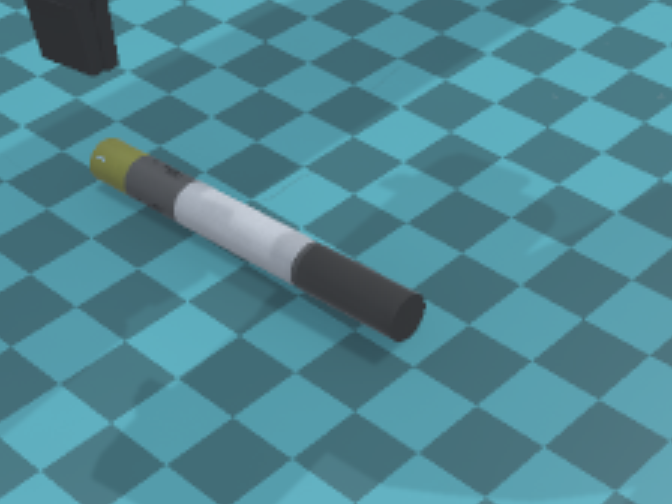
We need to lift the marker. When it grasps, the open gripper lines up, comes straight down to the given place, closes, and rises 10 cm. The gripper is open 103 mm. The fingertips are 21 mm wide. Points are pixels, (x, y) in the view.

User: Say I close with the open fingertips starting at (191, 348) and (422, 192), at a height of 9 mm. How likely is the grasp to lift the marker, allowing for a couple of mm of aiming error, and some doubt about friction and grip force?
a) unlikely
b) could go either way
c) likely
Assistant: b
